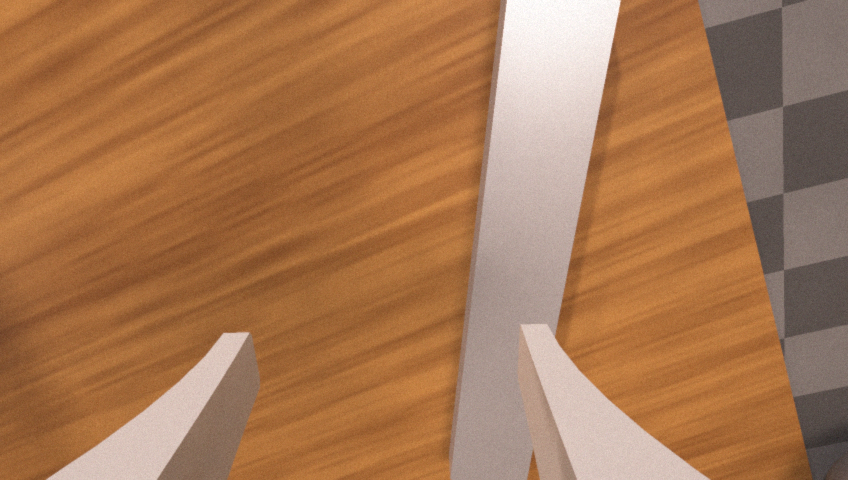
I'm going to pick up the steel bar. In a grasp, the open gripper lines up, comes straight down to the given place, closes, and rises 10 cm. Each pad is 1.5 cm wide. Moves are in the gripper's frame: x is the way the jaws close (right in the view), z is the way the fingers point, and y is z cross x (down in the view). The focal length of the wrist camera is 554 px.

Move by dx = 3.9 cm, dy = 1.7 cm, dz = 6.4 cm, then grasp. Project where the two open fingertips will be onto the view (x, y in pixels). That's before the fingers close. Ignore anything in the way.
(431, 281) and (602, 275)

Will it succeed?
Yes

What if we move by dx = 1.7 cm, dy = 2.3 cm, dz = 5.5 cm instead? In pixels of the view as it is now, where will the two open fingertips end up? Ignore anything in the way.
(362, 314) and (539, 308)

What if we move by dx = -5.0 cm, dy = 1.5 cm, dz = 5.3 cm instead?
(151, 301) and (332, 296)
